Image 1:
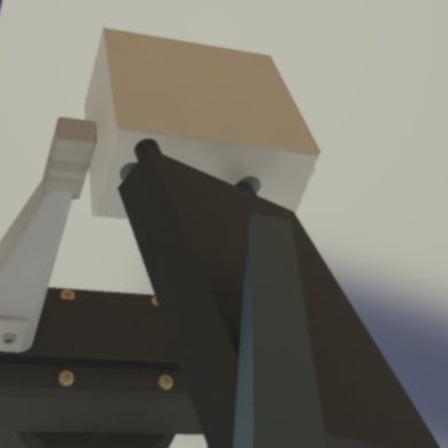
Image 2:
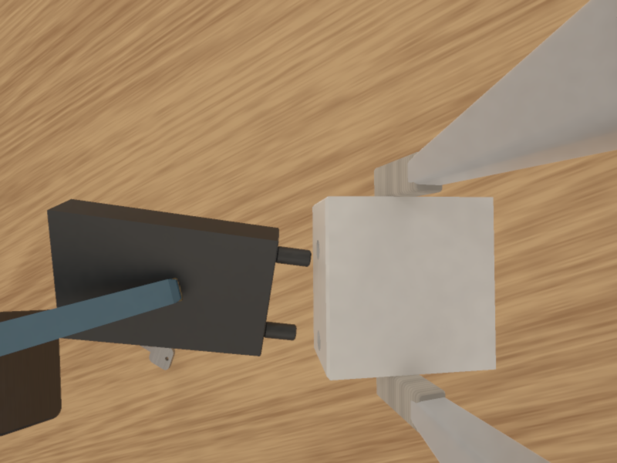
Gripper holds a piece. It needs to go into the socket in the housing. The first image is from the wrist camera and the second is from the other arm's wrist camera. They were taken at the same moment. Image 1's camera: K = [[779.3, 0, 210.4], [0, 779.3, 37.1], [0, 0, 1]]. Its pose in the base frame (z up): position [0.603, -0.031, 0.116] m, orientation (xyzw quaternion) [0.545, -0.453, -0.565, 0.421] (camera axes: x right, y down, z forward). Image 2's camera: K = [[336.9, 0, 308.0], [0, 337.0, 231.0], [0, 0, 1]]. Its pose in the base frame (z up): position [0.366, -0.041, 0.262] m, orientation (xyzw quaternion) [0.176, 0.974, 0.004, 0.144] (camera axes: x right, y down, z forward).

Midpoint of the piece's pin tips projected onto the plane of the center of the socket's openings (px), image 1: [192, 157]
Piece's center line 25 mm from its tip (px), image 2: [232, 289]
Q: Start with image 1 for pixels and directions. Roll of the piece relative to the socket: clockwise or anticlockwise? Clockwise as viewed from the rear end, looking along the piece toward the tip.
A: Clockwise
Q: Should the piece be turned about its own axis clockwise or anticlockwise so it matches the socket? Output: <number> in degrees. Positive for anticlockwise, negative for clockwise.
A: 22
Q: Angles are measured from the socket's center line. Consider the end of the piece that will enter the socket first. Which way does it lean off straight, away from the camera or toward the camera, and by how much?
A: Toward the camera, 4°
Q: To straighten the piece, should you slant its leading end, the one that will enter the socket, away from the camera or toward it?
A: away
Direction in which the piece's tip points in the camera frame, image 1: [-0.32, -0.47, 0.82]
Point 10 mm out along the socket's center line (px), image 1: [198, 205]
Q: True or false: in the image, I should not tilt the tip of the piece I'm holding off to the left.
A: True
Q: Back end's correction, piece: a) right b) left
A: b
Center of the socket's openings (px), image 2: [318, 295]
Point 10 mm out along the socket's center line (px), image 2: [289, 296]
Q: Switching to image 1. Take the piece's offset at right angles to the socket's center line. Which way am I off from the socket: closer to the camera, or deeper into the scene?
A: Closer to the camera.
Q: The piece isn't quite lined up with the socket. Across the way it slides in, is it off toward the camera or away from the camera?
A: toward
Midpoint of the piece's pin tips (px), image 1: [195, 168]
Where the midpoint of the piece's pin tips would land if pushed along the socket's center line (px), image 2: [315, 296]
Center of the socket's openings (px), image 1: [192, 180]
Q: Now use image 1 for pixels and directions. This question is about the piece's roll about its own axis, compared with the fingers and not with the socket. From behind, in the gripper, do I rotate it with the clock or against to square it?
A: against
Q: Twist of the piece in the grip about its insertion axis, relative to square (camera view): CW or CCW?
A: CW
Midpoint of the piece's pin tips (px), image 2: [302, 297]
